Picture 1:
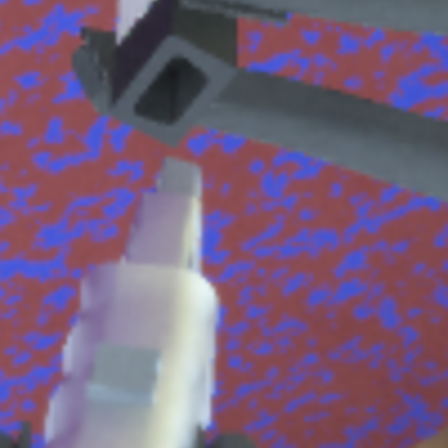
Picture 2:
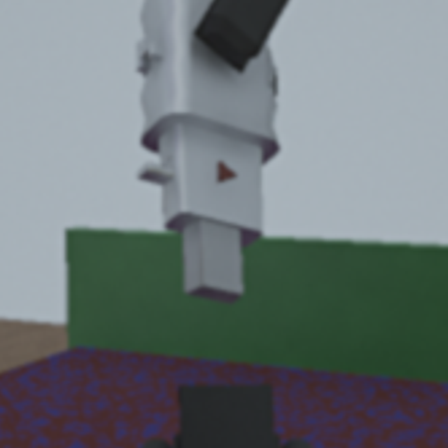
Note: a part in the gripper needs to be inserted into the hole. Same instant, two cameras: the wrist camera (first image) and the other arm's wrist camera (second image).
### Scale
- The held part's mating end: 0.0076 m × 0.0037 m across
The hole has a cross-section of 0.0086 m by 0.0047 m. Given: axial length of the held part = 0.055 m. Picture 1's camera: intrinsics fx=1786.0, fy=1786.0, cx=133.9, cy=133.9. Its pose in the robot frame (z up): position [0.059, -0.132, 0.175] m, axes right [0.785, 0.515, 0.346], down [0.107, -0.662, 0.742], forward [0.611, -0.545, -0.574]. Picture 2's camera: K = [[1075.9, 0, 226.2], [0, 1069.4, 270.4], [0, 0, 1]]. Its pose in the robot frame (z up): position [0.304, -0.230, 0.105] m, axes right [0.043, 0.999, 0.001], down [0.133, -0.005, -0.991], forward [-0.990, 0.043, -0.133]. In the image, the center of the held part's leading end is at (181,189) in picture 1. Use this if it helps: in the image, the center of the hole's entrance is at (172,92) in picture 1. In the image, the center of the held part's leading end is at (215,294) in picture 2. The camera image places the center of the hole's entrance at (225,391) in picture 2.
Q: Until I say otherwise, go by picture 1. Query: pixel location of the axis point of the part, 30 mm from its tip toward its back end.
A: (134,411)

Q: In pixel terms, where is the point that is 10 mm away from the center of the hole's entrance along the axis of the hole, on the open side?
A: (169,155)

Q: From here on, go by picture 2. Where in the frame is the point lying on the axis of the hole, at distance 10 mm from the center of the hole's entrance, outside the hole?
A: (223,317)

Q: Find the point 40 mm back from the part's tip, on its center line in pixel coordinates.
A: (207,47)

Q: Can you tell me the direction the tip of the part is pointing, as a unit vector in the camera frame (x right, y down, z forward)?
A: [0.04, 0.90, -0.43]

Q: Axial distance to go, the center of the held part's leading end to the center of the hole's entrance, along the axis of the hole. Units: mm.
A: 13 mm

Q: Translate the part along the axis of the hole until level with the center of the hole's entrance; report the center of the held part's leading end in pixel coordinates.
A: (217,388)

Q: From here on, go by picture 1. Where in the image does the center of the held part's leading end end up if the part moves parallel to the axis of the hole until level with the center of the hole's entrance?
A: (184,108)

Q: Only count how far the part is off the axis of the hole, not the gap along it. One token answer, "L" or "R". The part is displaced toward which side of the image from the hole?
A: R

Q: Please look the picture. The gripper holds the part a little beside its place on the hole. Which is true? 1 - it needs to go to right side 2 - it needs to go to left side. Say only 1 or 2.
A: 2

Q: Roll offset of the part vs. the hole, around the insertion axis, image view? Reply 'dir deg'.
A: ccw 30

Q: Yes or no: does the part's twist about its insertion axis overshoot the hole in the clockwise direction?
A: No

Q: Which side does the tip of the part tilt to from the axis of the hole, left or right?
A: Right

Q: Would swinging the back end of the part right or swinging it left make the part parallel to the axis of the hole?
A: Right

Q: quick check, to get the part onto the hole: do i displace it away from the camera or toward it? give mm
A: toward the camera, 2 mm

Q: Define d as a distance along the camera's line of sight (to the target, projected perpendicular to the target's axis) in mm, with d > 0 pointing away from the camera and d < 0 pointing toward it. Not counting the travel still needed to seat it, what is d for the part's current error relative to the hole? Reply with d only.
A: 2

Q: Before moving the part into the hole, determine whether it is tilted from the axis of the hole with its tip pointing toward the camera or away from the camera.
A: Away

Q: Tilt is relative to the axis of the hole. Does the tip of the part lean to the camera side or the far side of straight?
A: It leans to the far side, by 3°.
